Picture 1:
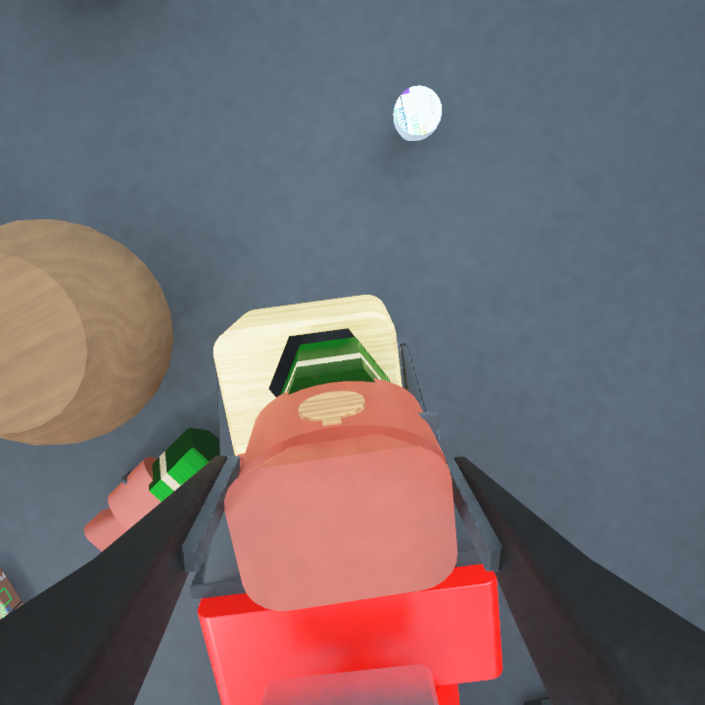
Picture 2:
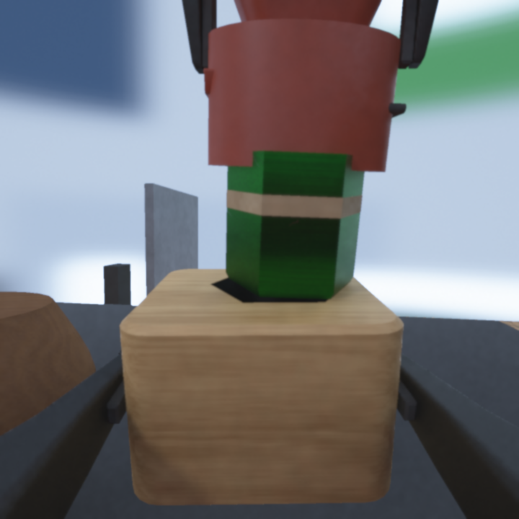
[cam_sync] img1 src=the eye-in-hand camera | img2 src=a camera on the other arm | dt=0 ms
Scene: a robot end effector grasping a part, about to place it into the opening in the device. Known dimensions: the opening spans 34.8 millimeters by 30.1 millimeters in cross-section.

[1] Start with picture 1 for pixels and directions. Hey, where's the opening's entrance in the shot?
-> (326, 381)

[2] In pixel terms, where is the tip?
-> (334, 384)

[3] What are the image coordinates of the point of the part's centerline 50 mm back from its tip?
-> (340, 473)

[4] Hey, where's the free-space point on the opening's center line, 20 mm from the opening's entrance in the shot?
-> (323, 405)

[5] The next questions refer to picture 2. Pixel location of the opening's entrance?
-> (279, 283)

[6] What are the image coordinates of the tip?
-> (289, 280)

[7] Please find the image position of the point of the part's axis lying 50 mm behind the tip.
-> (303, 58)

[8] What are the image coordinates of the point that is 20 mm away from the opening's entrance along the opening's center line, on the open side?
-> (280, 203)

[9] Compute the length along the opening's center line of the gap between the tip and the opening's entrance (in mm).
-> 1.2 mm

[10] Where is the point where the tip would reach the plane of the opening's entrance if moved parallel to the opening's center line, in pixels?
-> (289, 284)

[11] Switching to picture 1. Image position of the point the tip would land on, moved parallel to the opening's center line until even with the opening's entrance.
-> (334, 382)

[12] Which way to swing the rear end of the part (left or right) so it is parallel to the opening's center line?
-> left

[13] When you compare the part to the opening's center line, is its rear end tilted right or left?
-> right

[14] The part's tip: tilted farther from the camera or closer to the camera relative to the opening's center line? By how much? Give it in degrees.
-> closer, 2°

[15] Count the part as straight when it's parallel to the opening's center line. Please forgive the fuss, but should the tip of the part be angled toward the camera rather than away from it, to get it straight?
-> No

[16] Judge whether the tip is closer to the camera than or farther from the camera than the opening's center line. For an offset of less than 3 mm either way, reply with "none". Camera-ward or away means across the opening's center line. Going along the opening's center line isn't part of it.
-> none
